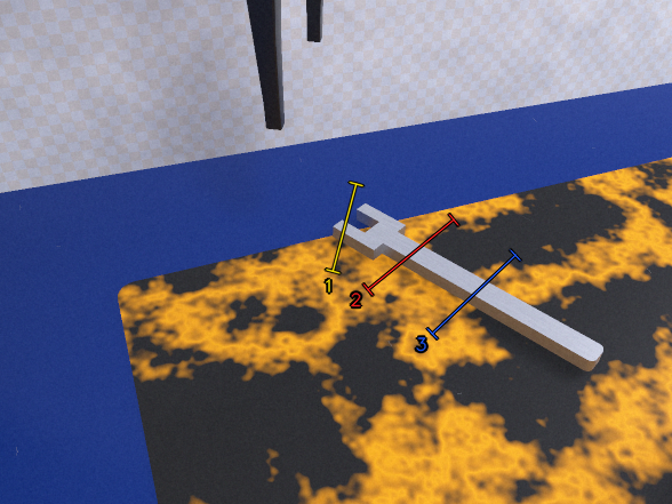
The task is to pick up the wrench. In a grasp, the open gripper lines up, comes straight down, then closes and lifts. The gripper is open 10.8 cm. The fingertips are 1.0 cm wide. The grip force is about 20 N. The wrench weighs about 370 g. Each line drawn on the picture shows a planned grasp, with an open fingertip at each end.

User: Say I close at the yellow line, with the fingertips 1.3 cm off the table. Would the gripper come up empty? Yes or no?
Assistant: Yes
